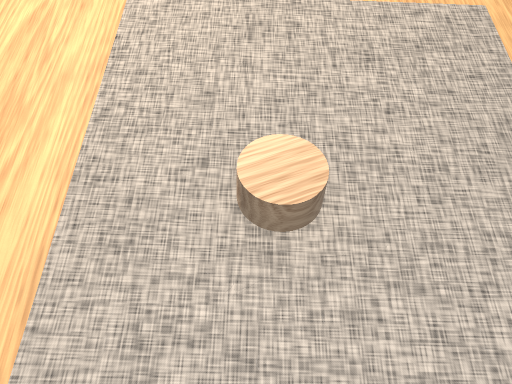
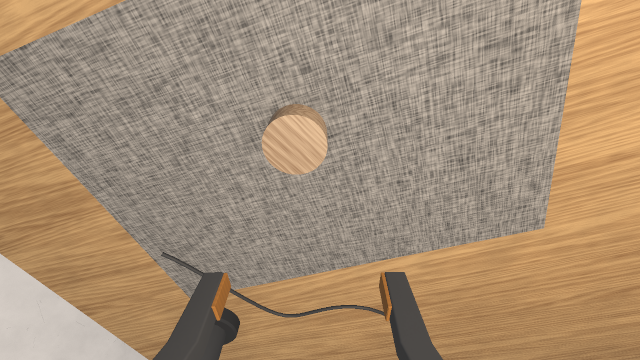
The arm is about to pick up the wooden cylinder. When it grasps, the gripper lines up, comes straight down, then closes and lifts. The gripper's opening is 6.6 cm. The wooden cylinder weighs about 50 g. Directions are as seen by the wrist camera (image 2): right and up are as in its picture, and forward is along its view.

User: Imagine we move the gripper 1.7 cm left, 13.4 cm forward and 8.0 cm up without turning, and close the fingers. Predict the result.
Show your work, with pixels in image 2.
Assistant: Open fingertips: [259, 141] and [329, 140]
Their height above the table: 2.0 cm
Way in: clear.
The fingers overlap it by 1.0 cm from their tips.
Width at the pads: 5.8 cm
Once gripped, the pads press on it head-on.
Weight: about 50 g
Center of mass: [296, 139], 0.1 cm horizontally from the middle of where it's gripped
The pads can hold that.
Answer: It's held firmly, and lifts cleanly.
